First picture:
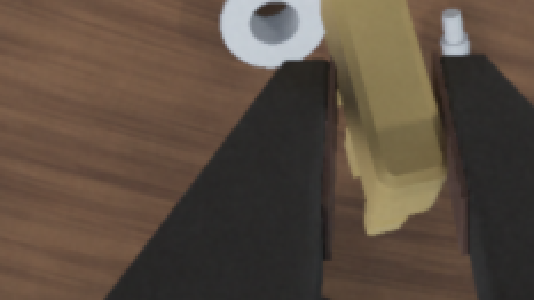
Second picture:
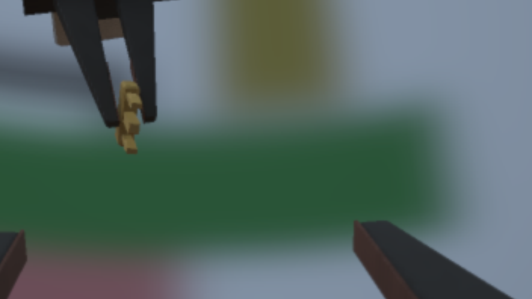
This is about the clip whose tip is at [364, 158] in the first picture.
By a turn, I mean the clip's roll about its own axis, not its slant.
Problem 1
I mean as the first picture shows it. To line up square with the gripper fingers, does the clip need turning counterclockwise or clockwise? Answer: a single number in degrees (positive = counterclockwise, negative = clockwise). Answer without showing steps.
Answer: -12.2
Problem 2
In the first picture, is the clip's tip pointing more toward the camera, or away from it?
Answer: away
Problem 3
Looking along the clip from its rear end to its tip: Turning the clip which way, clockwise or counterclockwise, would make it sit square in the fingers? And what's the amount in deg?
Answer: clockwise, 12.2°
